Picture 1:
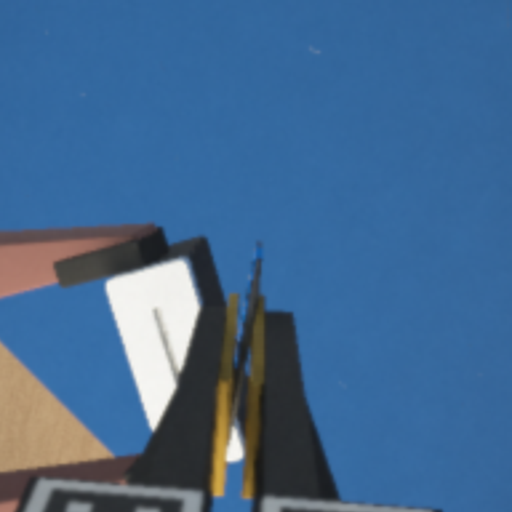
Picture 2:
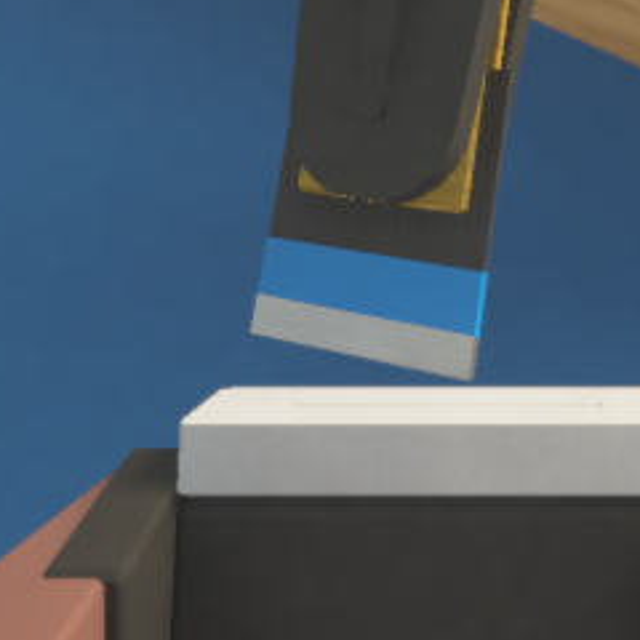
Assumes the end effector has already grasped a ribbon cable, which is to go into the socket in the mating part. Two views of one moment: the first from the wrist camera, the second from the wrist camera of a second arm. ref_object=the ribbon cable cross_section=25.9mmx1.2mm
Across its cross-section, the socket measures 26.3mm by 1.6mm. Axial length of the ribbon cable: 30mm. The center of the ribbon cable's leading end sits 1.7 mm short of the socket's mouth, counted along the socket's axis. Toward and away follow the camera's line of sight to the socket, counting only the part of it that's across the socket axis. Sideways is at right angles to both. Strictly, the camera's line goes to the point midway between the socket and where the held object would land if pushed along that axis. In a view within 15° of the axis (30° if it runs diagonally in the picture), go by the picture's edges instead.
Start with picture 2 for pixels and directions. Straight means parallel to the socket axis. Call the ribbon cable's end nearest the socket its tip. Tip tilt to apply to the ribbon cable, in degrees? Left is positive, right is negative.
-8°
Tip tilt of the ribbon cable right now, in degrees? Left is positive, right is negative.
+8°
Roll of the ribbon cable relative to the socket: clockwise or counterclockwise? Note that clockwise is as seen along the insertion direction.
clockwise
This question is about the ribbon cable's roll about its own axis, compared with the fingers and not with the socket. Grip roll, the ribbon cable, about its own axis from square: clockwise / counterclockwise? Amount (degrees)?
clockwise, 7 degrees
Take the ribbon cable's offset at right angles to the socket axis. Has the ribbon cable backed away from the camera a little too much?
Yes
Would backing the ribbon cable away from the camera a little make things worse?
Yes
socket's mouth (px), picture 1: (175,371)
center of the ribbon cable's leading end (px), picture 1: (246,307)
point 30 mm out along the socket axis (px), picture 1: (146,425)
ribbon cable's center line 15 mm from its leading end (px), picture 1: (244,338)
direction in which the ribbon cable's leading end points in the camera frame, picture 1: [0.10, -0.41, 0.91]
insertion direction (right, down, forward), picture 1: [0.16, -0.29, 0.94]
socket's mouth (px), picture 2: (443,404)
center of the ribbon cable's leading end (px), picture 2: (356,355)
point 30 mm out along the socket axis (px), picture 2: (444,52)
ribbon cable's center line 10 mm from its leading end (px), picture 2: (372,253)
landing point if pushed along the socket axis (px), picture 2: (355,372)
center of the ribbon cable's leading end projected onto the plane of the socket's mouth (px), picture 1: (247,305)
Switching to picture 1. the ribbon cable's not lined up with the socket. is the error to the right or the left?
to the right
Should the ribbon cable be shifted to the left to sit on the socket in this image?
Yes
